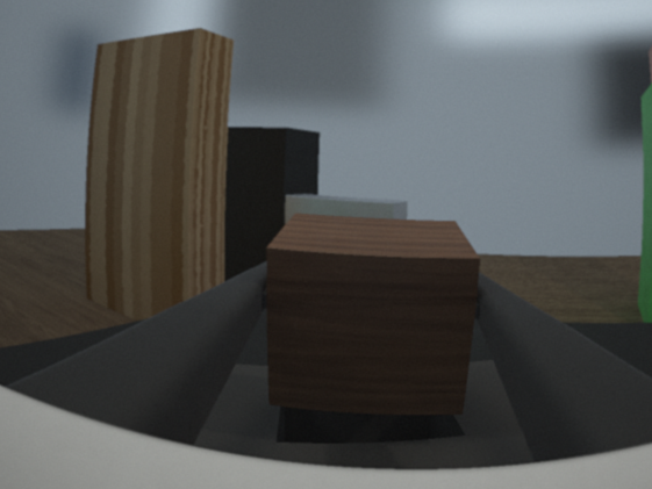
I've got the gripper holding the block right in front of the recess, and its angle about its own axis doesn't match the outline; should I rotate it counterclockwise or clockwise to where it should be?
Rotate it 7° counterclockwise.
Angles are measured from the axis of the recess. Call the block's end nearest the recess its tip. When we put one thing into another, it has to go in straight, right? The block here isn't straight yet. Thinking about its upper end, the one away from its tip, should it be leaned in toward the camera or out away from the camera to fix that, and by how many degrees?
Out away from the camera, 7 degrees.
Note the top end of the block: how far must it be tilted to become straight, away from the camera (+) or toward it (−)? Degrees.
7°
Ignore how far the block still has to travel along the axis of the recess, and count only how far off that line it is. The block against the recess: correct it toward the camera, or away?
away
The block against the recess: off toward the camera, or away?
toward the camera
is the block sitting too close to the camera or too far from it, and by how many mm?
too close to the camera, 1.8 mm
